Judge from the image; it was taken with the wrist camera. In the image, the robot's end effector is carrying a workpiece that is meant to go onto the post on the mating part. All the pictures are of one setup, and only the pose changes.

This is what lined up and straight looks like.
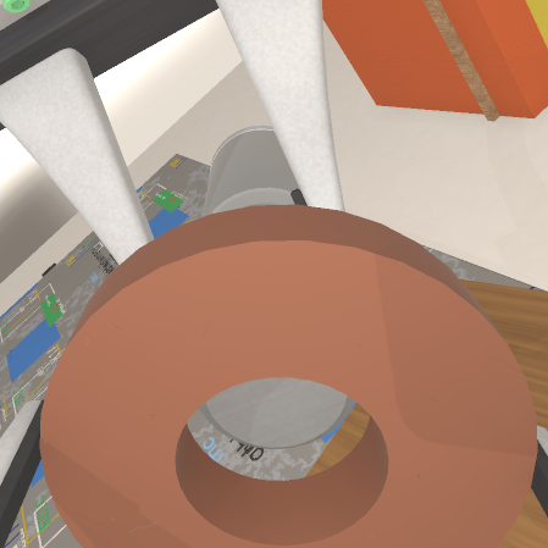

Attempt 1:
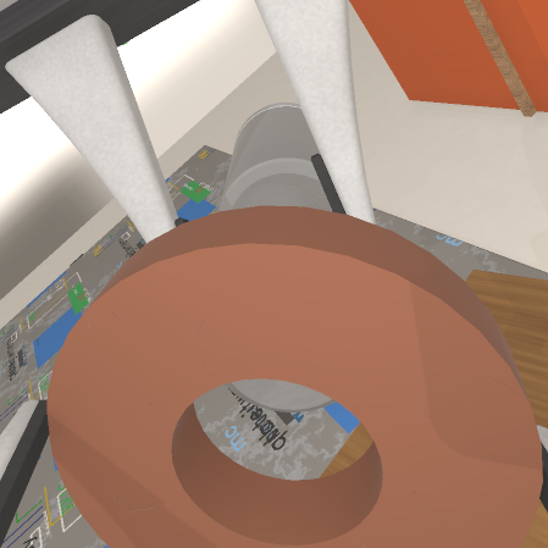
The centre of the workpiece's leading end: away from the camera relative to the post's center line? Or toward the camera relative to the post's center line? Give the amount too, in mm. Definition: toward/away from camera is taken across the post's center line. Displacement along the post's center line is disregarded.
Away, 5.4 mm
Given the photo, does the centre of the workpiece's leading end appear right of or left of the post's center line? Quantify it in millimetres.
Left, 1.0 mm
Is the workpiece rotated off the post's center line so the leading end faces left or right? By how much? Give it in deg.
Right, 7°

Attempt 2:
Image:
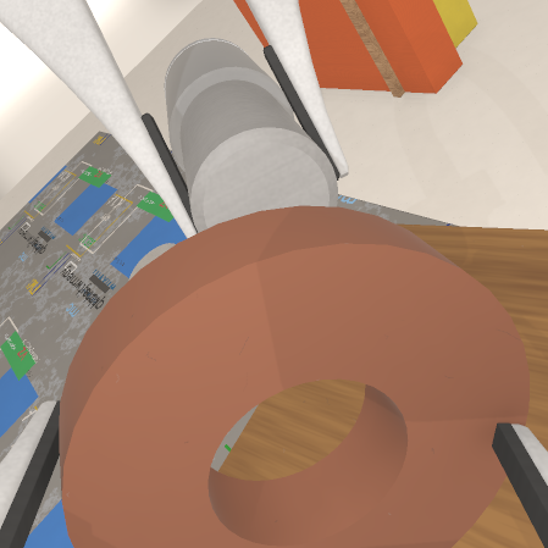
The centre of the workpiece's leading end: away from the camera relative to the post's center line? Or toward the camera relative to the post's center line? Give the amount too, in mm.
Away, 18.8 mm
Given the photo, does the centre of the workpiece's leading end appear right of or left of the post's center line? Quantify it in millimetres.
Left, 8.7 mm
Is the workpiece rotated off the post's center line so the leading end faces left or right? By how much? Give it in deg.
Left, 9°

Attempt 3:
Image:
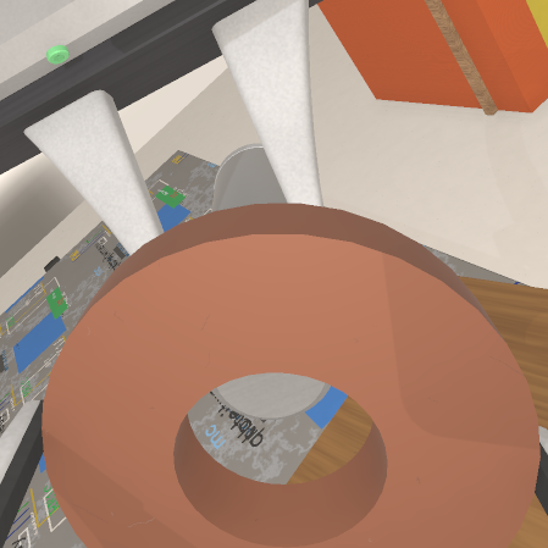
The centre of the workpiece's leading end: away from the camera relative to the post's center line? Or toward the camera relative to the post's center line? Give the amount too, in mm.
Toward, 12.3 mm
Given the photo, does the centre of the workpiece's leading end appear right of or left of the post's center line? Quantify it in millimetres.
Right, 1.1 mm
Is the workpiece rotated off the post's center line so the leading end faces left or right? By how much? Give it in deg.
Right, 3°
